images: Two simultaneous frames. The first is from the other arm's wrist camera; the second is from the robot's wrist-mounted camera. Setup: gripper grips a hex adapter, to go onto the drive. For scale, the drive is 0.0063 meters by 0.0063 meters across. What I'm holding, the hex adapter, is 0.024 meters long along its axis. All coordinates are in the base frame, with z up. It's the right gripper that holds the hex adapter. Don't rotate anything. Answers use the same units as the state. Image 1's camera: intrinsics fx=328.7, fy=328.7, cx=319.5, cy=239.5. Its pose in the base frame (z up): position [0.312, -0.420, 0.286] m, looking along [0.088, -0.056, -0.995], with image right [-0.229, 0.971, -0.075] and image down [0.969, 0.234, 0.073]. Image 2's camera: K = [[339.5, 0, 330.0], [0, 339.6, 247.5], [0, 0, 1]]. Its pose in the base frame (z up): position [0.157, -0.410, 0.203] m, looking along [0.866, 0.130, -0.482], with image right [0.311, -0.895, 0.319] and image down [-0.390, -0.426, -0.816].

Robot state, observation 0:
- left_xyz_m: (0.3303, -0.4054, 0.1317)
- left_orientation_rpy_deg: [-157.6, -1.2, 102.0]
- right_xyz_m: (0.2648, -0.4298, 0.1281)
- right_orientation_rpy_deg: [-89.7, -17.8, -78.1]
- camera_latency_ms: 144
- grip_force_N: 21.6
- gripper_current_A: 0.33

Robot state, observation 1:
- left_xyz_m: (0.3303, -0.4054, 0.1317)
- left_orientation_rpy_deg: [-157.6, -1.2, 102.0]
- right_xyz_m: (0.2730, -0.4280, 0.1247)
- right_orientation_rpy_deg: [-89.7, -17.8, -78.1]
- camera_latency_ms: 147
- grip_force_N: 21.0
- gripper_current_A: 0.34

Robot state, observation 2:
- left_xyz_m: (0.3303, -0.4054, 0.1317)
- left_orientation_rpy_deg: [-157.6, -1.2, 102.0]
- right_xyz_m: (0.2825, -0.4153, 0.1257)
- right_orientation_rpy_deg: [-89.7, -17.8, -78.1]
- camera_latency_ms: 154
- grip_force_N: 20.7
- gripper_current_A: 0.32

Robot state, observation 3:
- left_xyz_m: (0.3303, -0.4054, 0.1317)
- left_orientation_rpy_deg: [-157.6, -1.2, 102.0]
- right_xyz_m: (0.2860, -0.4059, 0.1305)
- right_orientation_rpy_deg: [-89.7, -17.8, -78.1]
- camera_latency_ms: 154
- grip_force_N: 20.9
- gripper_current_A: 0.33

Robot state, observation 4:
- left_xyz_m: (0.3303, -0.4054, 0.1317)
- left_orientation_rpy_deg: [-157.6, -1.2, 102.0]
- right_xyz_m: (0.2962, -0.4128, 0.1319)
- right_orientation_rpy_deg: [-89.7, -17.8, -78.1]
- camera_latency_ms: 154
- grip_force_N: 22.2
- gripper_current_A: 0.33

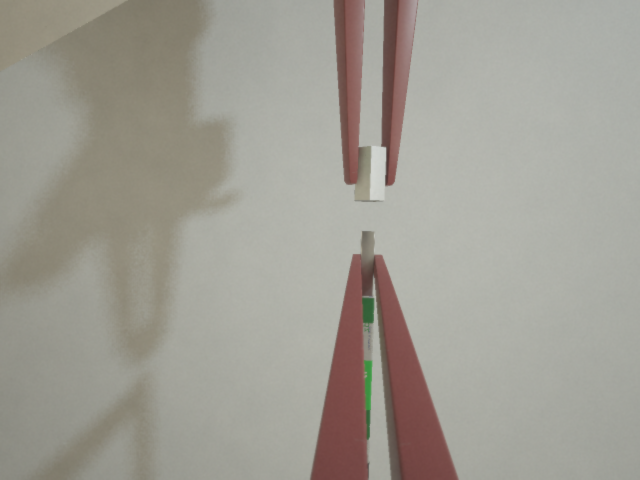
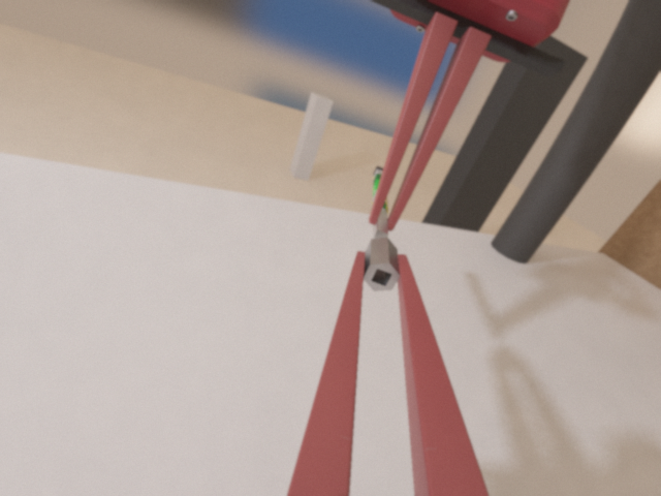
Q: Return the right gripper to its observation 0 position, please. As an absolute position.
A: (0.2648, -0.4298, 0.1281)
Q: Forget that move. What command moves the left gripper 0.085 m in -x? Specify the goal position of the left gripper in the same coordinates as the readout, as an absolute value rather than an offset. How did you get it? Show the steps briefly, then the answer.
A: Now at (0.3303, -0.4054, 0.1317)
Move by (-0.0850, 0.0000, 0.0000)
x: 0.3303 - 0.0850 = 0.2453
y: -0.4054 + 0.0000 = -0.4054
z: 0.1317 + 0.0000 = 0.1317
=> (0.2453, -0.4054, 0.1317)
